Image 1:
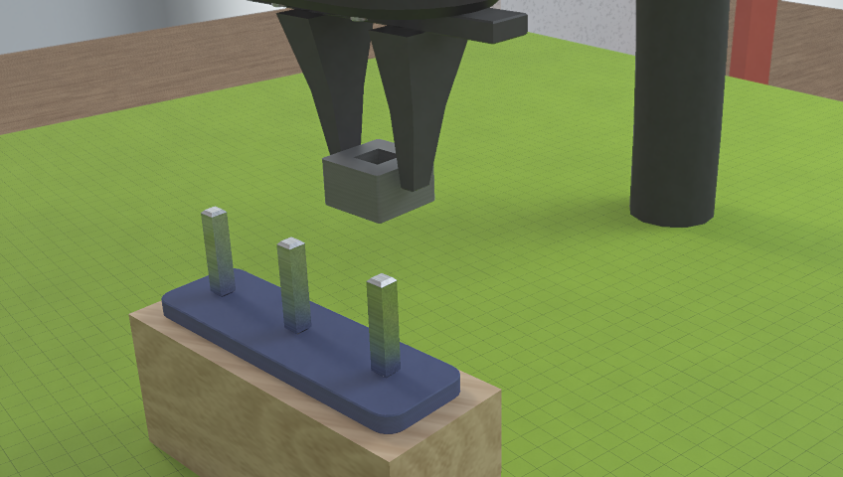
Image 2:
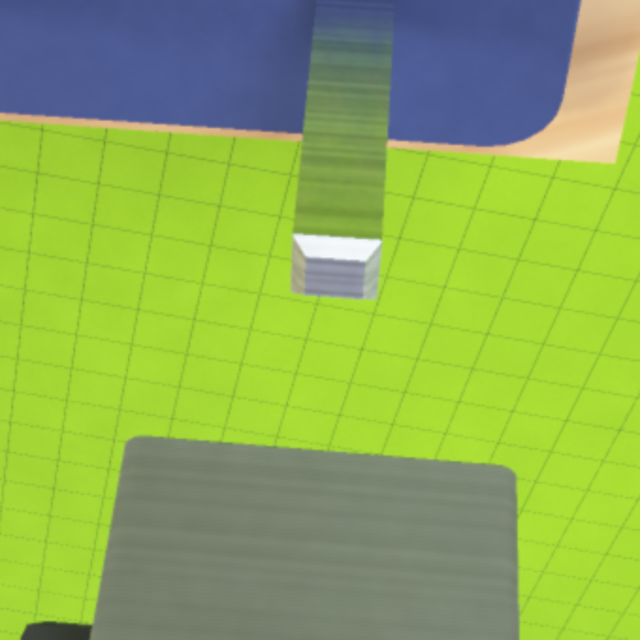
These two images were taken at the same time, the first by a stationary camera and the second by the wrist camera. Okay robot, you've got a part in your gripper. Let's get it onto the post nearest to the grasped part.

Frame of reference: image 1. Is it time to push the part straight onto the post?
Yes. It's lined up and straight, so push it straight on.
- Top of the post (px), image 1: (381, 277)
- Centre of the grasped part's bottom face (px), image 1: (380, 202)
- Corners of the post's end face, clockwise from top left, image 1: (371, 278), (381, 273), (391, 277), (381, 282)
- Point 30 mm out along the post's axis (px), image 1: (377, 193)
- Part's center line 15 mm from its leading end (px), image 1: (378, 158)
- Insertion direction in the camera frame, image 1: [0.03, 0.91, 0.40]
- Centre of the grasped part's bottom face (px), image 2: (314, 554)
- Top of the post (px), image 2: (334, 278)
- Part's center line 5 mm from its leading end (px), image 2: (308, 618)
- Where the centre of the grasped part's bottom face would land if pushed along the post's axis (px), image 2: (336, 270)
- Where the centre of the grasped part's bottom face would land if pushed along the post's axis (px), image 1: (383, 276)
